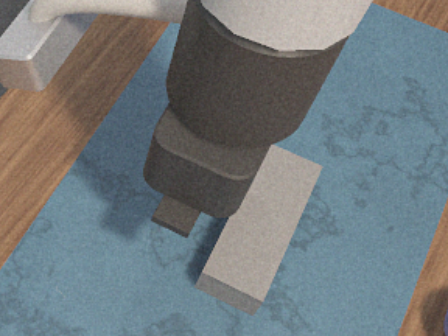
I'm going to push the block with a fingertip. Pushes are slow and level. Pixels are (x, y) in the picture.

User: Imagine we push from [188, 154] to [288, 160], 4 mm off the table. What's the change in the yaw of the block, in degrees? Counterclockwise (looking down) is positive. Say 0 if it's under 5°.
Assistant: -22
